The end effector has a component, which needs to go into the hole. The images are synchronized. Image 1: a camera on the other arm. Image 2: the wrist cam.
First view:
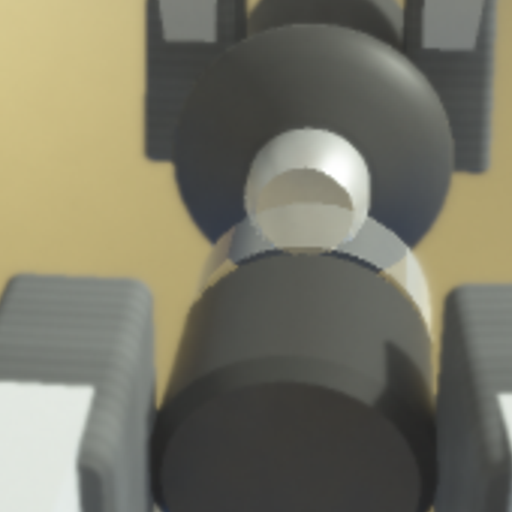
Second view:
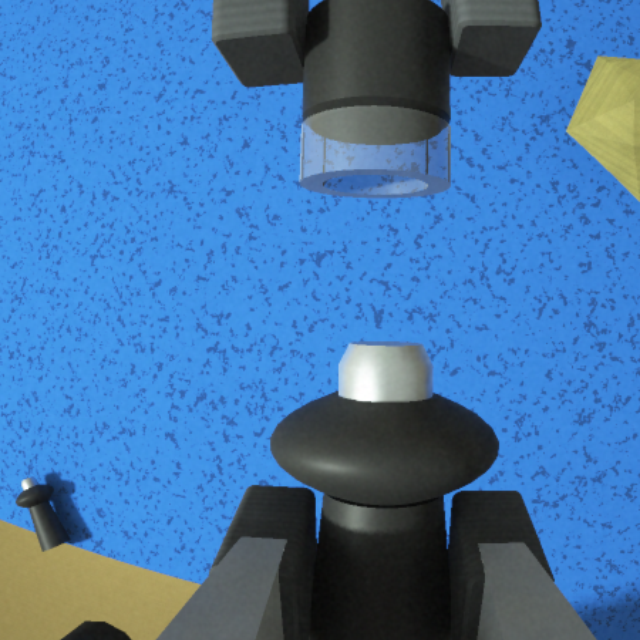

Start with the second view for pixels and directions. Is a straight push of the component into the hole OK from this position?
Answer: No. Move the component 1.7 mm left and 0.7 mm closer to the camera. Then guide it straight in.

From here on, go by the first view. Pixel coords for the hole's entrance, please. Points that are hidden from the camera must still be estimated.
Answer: (311, 309)

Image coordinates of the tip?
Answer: (304, 212)

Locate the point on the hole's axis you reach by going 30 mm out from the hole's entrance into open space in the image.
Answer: (328, 165)

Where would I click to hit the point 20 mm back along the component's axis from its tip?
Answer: (315, 134)

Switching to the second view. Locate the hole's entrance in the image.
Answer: (375, 185)

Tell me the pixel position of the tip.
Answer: (386, 343)

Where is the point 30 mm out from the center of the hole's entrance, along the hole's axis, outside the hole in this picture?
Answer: (371, 422)

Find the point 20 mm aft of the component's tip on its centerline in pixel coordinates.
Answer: (383, 495)

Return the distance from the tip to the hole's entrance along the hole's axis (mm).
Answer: 20.0

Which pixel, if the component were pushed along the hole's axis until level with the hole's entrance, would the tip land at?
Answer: (388, 186)

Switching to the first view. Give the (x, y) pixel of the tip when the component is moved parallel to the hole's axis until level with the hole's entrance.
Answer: (289, 316)
